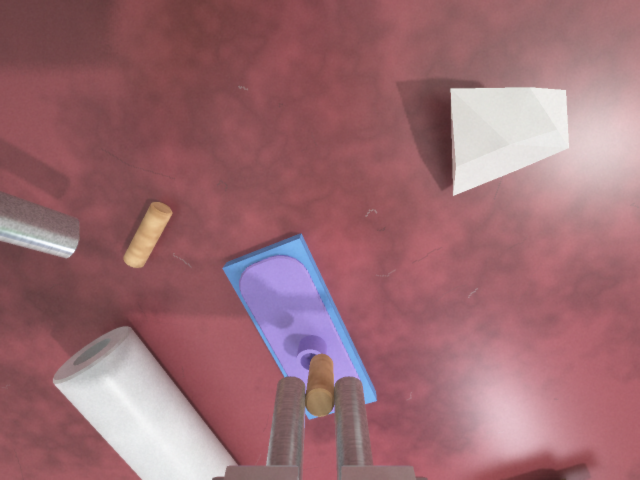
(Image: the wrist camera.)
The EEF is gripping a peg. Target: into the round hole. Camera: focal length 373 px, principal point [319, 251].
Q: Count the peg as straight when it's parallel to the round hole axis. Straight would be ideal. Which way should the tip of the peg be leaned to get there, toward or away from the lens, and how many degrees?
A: Toward the lens, 18.1°
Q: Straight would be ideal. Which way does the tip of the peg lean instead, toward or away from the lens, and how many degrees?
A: Away from the lens, 18.1°
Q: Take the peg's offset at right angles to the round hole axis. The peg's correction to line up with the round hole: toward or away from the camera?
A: Away
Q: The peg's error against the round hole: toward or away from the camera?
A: Toward
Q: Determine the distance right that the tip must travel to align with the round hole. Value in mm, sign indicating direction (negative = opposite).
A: -4.6
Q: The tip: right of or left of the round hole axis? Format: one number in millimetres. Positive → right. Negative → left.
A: 4.6
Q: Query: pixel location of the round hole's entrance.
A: [311, 361]
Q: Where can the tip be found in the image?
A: [321, 364]
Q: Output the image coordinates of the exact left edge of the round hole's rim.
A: [300, 360]
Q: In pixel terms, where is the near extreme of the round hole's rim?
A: [311, 353]
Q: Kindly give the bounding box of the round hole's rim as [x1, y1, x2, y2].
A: [300, 353, 321, 370]
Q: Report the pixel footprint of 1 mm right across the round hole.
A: 2.2
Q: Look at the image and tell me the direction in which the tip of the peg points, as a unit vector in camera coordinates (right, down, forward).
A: [0.03, -0.08, 1.00]
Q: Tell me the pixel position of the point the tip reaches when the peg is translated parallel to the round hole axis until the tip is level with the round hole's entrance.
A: [323, 339]
